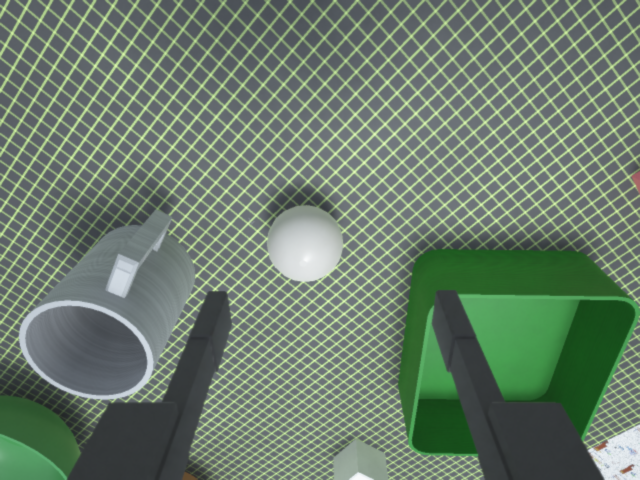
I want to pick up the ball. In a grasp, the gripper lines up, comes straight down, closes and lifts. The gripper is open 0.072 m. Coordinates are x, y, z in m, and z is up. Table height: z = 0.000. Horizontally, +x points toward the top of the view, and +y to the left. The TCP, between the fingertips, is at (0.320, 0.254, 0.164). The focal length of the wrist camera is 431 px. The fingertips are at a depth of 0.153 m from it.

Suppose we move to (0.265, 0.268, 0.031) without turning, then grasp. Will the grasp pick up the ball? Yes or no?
Yes

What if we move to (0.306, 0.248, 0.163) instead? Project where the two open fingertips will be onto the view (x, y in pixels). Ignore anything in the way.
(250, 335) and (445, 335)

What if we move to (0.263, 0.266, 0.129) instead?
(231, 356) and (379, 356)

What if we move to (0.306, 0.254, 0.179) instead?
(224, 369) and (438, 369)

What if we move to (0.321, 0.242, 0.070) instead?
(285, 201) and (418, 200)

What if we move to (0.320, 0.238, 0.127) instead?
(283, 256) and (451, 254)

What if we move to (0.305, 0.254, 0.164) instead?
(233, 338) and (428, 338)

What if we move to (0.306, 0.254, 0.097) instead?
(259, 248) and (401, 247)

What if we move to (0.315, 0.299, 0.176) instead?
(89, 339) and (302, 338)
